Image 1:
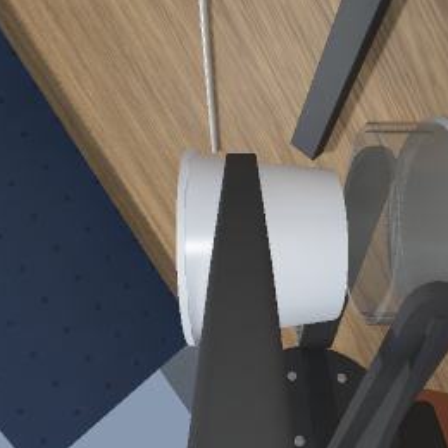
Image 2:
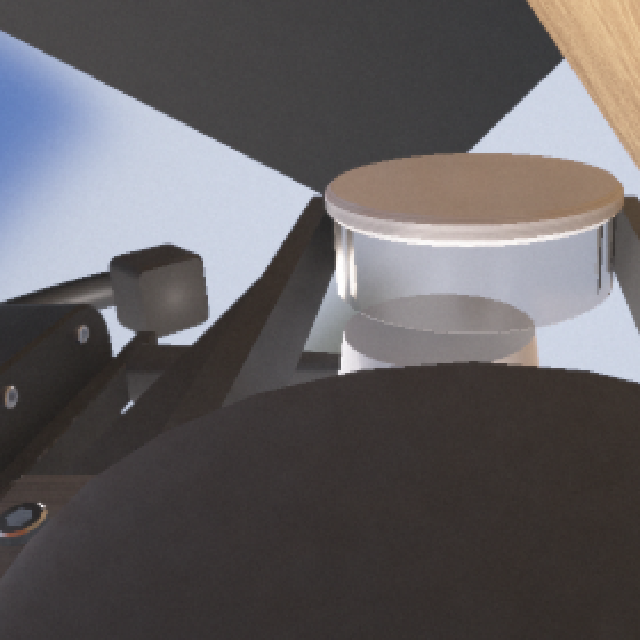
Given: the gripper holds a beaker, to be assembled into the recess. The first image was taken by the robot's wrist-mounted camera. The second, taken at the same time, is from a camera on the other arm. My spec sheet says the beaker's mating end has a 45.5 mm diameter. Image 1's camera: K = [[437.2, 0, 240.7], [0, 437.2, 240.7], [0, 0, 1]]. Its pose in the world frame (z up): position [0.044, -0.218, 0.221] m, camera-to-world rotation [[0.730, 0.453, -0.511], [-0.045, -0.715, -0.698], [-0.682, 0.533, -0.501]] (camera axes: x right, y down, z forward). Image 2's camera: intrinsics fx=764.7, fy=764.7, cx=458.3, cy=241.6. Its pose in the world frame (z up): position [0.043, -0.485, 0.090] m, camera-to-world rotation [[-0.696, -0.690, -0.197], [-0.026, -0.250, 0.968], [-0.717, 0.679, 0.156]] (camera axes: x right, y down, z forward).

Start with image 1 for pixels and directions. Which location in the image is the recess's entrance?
(362,224)
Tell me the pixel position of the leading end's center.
(330,244)
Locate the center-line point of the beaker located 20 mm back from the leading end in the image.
(264,245)
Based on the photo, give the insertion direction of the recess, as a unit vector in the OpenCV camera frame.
[1.00, 0.00, 0.00]
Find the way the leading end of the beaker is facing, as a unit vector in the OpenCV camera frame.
[1.00, -0.02, 0.00]
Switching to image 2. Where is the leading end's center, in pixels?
(439,326)
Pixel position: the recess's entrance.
(474,279)
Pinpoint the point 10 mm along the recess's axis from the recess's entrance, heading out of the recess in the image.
(475,318)
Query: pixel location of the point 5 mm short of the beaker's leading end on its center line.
(440,346)
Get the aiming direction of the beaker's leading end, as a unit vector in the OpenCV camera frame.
[-0.01, -0.96, -0.28]
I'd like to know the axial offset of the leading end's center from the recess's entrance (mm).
11.6
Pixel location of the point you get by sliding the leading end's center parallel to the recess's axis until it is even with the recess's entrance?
(438,281)
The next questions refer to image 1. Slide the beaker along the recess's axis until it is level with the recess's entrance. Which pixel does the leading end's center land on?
(367,244)
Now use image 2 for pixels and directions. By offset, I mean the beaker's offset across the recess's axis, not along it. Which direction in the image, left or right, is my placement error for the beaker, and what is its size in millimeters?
Left, 8.5 mm
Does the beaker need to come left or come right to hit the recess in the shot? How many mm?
Right, 8.5 mm
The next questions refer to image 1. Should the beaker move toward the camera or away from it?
away
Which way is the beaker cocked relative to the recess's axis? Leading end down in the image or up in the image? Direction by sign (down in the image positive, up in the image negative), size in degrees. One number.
-1
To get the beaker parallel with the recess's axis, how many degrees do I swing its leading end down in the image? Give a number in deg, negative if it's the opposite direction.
1
